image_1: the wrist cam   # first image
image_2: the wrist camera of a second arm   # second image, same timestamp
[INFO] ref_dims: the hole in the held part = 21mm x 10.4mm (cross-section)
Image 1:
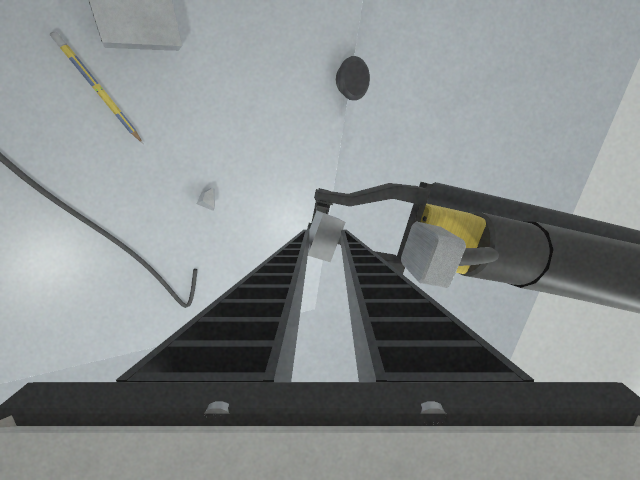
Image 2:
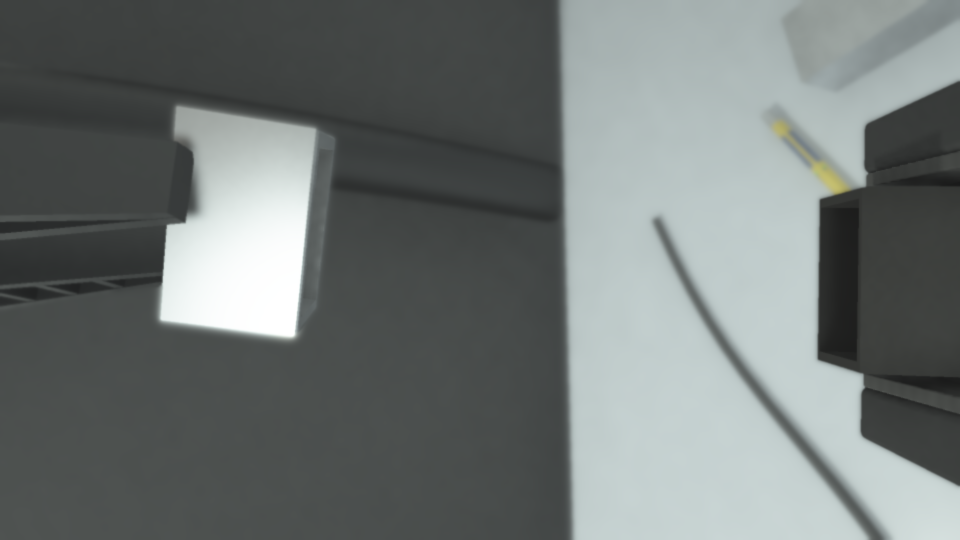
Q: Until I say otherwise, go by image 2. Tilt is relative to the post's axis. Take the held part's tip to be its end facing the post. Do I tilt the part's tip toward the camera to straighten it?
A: Yes.
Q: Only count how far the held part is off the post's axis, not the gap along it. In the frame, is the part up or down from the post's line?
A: It's up from the line in the frame.
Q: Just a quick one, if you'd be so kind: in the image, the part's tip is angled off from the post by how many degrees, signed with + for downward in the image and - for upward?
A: +7°
